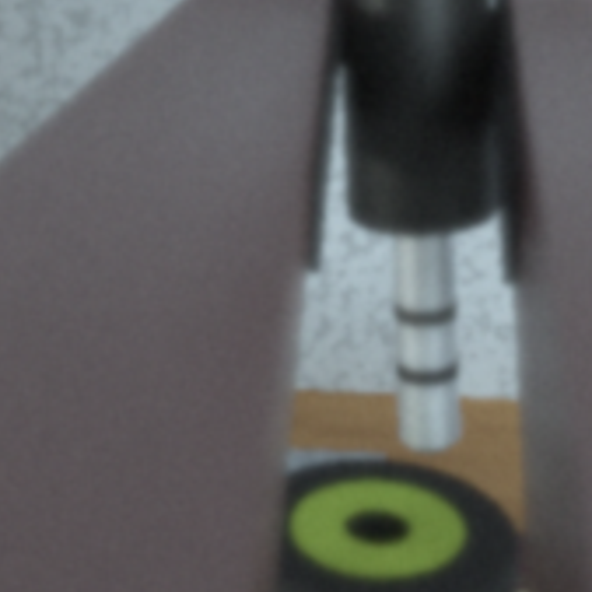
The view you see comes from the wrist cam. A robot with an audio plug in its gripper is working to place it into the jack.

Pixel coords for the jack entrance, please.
x=377, y=527
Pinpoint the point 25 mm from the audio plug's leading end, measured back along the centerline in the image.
x=416, y=20
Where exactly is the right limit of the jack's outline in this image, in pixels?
x=412, y=530
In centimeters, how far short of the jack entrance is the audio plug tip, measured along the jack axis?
0.3 cm
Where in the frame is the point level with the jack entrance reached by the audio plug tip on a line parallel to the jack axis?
x=426, y=491
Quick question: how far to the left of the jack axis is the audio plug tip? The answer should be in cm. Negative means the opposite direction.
-0.3
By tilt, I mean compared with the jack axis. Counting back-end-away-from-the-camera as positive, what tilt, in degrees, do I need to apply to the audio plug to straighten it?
-3 degrees
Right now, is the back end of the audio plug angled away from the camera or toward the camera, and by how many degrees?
Away from the camera, 3 degrees
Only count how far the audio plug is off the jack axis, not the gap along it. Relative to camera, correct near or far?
Near
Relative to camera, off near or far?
Far
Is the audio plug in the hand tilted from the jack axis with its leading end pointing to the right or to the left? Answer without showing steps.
right
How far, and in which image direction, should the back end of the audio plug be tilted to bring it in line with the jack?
5° to the right
